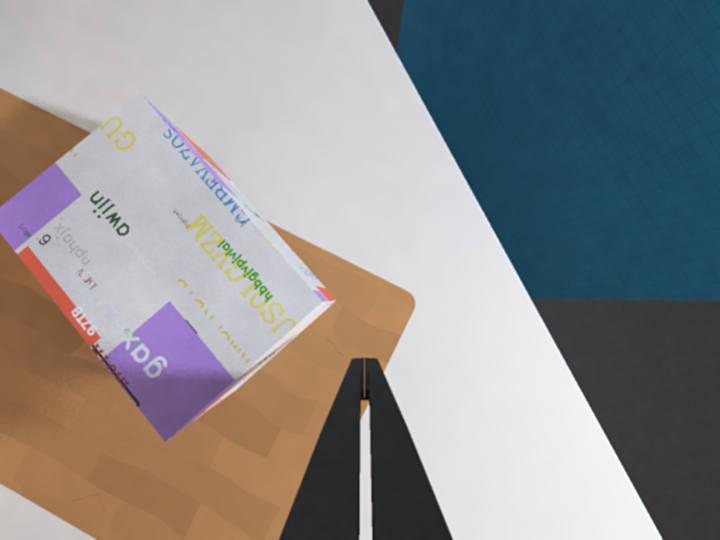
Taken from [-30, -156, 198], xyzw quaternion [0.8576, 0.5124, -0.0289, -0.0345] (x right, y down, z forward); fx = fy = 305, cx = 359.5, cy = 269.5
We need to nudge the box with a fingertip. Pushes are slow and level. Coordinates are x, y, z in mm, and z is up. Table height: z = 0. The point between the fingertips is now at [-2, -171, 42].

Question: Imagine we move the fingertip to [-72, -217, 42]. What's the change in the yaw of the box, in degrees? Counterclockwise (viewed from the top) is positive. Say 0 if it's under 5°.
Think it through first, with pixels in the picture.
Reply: The push goes from [364, 362] to [221, 282].
In the picture, it goes mostly left.
The center of mass is at [193, 266]. Projected to the push's height, it's at [182, 264].
The push's line passes through the center of mass.
Pushing left, through the center of mass, slides it with almost no turn.
Answer: 0

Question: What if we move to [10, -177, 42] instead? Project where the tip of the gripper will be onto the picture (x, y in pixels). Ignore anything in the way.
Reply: [365, 390]
